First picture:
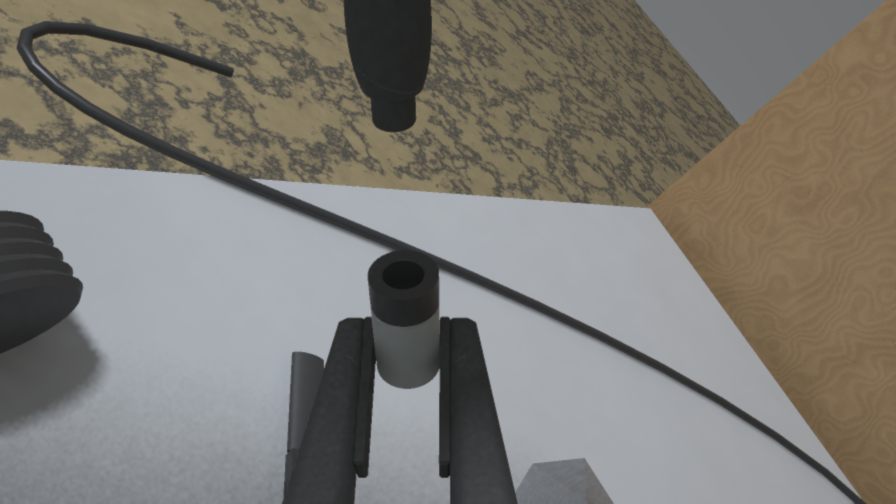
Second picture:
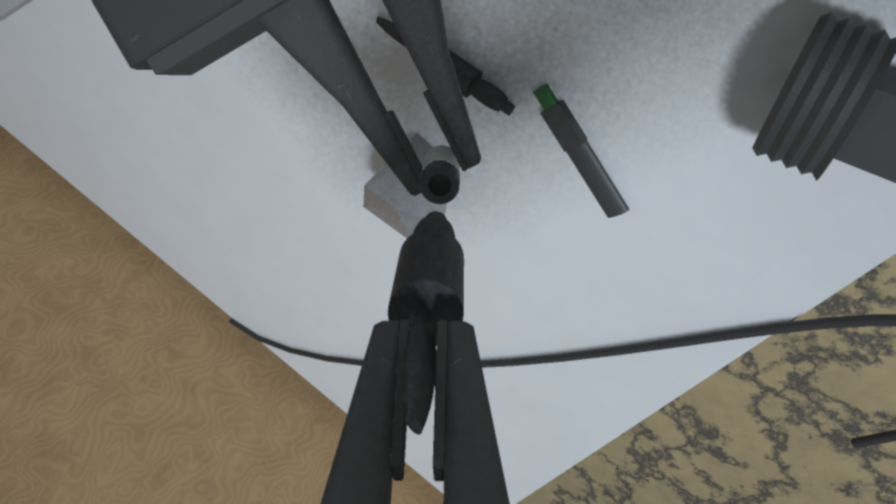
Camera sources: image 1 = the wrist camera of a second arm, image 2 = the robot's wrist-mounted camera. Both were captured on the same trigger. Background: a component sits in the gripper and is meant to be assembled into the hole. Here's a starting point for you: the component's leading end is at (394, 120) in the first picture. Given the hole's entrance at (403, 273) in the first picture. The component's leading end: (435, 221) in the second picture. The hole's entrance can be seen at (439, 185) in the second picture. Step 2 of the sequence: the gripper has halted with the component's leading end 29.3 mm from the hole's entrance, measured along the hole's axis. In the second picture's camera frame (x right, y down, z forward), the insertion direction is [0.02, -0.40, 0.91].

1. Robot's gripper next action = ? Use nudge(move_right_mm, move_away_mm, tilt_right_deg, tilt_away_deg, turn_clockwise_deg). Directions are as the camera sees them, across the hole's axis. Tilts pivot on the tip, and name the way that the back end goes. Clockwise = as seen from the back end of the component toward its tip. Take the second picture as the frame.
nudge(0.0, 0.0, 0, 0, 0)
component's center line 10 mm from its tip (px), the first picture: (390, 53)
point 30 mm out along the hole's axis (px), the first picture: (394, 116)
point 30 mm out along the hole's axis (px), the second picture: (435, 222)
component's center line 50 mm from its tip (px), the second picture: (425, 315)
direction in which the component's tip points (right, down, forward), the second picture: [0.02, -0.40, 0.91]
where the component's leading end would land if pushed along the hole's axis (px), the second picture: (439, 185)
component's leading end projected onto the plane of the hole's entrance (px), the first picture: (403, 273)
